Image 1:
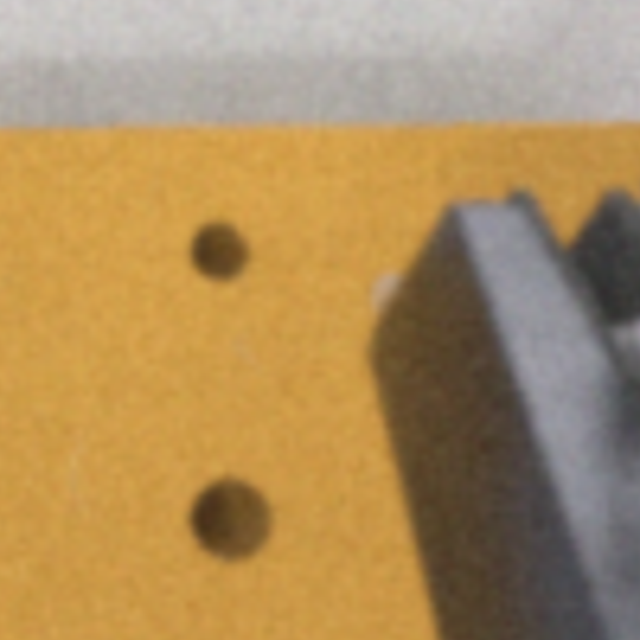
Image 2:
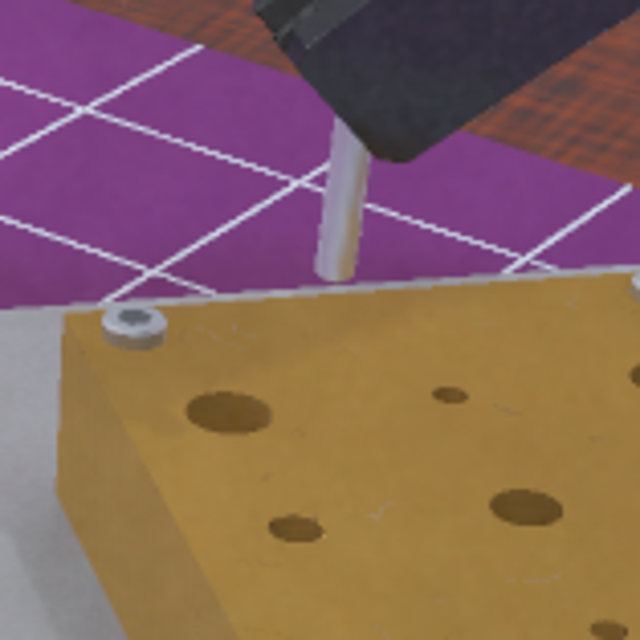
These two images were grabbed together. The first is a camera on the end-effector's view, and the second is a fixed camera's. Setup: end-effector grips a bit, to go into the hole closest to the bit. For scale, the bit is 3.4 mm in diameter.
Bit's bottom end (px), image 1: x=393, y=297
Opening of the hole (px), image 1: x=220, y=252
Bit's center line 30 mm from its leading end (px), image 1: x=612, y=342
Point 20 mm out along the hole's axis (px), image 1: x=350, y=267
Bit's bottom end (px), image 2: x=334, y=273
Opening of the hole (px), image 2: x=296, y=528
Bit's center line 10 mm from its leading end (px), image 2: x=348, y=173
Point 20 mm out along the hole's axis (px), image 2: x=312, y=325
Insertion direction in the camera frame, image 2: [-0.09, 0.84, 0.54]
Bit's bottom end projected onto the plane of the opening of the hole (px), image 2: x=314, y=523
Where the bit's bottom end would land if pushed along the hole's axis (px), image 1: x=228, y=274
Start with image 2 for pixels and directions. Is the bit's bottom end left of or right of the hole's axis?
Right
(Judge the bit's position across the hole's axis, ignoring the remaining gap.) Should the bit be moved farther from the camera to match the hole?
No
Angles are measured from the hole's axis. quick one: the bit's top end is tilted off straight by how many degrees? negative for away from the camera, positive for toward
+7°
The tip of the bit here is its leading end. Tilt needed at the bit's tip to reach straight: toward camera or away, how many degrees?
Toward, 7°
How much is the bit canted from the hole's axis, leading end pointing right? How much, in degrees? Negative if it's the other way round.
-3
